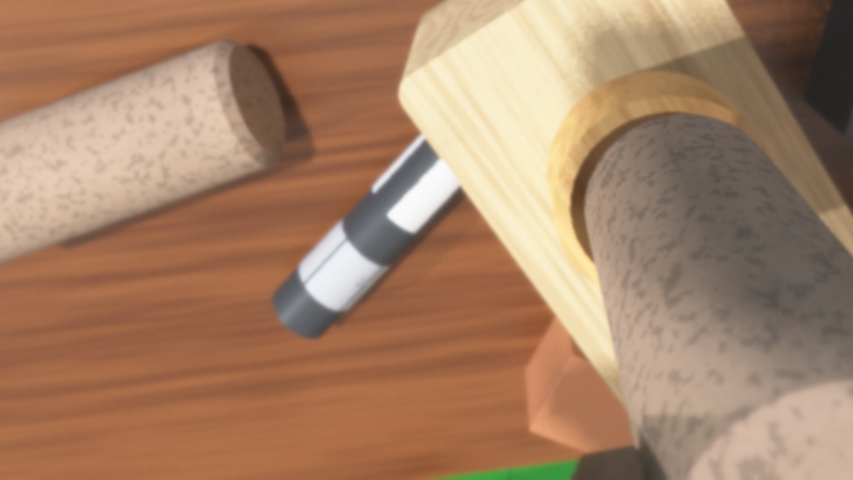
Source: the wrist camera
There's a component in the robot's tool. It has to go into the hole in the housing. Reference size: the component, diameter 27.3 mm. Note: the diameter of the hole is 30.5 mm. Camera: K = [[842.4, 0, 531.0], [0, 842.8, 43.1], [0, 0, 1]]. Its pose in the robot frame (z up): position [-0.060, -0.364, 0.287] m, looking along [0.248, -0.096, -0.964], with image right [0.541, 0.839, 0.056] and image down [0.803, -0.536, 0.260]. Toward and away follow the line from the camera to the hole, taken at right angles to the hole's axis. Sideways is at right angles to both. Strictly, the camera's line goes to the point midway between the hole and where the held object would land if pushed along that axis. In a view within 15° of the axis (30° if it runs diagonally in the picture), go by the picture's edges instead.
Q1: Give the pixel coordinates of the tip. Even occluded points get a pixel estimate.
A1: (679, 201)

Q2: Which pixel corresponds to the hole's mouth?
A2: (666, 203)

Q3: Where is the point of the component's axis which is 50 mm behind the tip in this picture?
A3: (799, 443)

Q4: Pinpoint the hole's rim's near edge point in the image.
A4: (626, 122)

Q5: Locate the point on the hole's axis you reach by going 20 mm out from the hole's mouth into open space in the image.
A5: (697, 269)

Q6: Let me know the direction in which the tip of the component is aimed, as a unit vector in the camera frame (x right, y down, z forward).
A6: [-0.03, -0.23, 0.97]

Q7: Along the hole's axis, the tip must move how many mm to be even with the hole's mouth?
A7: 11.0 mm

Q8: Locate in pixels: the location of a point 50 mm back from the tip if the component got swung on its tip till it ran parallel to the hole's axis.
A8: (811, 459)

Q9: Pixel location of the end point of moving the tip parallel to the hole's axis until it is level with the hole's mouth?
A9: (663, 170)

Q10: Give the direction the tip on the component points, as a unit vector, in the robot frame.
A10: [0.04, 0.00, -1.00]

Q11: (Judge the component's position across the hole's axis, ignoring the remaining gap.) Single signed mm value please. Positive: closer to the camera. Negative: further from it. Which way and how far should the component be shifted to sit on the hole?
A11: -5.4

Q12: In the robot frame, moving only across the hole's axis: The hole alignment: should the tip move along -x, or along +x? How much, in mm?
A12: +x, 5.1 mm

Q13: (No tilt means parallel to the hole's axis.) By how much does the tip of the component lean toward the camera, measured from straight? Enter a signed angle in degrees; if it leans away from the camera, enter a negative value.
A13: -2°

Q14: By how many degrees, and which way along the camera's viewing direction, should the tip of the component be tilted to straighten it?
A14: 2° toward the camera

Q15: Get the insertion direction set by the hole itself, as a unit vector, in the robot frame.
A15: [0.00, 0.00, -1.00]
